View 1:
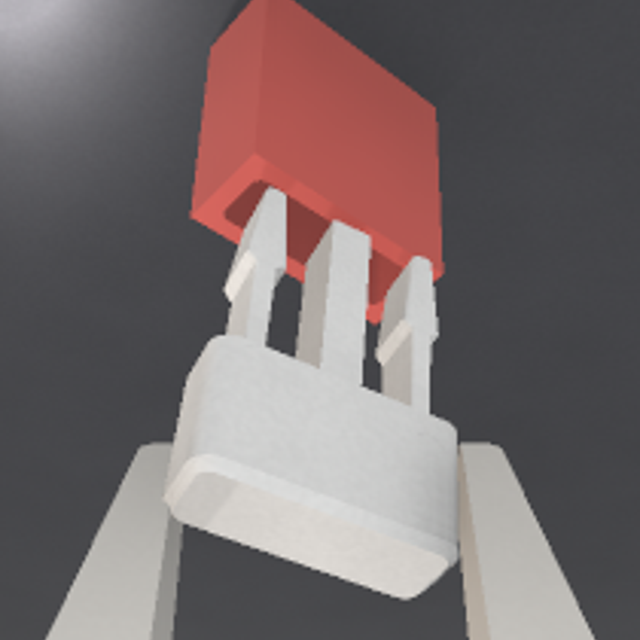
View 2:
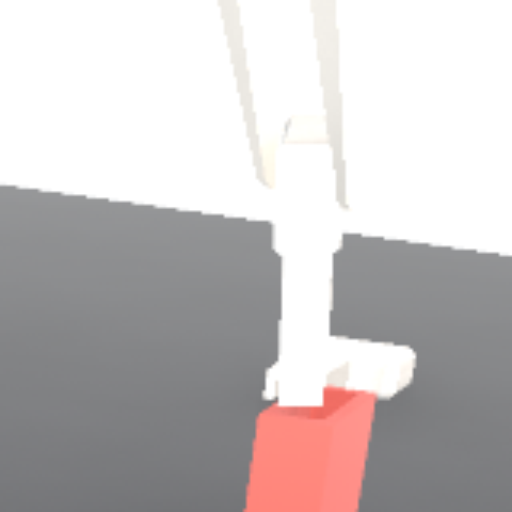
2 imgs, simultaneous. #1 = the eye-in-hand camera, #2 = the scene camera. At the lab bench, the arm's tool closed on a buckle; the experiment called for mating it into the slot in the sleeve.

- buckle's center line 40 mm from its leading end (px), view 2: (314, 132)
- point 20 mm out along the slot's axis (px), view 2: (338, 278)
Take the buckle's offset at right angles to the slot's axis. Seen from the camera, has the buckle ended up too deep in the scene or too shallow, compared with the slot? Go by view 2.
Too deep
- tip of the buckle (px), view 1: (338, 247)
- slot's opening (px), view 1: (320, 246)
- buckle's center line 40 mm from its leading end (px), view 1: (312, 533)
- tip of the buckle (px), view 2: (303, 386)
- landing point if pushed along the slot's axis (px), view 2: (300, 400)
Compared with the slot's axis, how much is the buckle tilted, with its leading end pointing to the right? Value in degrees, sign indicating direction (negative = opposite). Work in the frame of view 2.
6
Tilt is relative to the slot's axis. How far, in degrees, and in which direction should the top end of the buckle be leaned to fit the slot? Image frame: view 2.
6° to the right
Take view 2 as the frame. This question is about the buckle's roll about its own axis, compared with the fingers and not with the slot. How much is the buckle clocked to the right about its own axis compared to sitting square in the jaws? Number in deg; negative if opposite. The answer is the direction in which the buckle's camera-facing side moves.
-27
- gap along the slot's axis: 2.3 mm
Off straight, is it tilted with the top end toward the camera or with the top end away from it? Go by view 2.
Top toward
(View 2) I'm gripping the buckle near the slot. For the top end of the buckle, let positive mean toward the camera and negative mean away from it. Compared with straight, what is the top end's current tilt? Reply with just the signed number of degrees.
5
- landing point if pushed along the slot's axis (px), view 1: (338, 232)
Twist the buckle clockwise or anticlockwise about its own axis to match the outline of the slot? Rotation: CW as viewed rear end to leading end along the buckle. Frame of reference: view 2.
clockwise
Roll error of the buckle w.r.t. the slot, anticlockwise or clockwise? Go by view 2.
anticlockwise
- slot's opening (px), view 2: (319, 403)
